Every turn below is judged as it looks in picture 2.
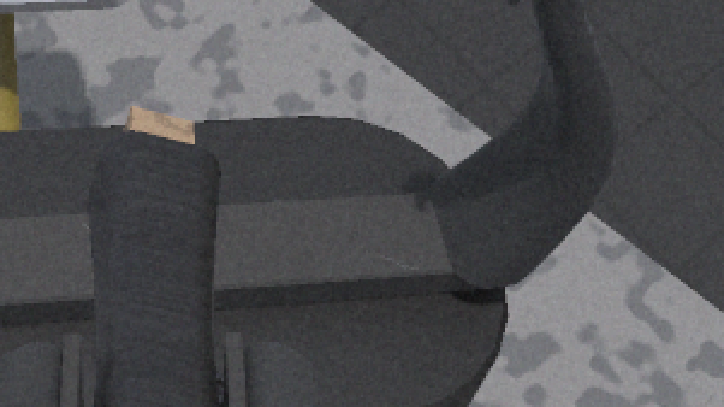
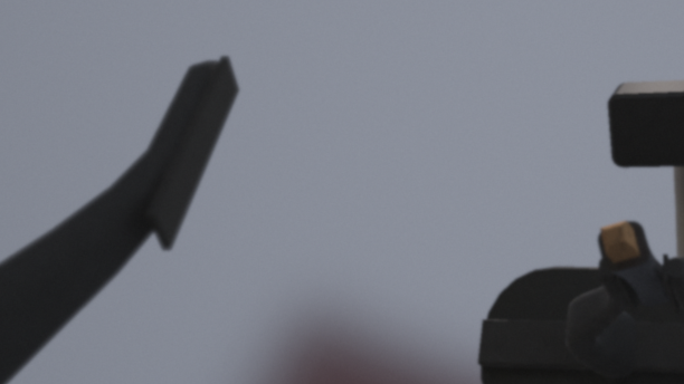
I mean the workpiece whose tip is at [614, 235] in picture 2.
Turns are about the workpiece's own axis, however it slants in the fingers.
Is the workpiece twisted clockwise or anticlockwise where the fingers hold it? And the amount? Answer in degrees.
Anticlockwise, 16°
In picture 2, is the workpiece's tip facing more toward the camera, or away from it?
Toward
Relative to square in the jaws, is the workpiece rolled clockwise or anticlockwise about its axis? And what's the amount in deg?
Anticlockwise, 16°
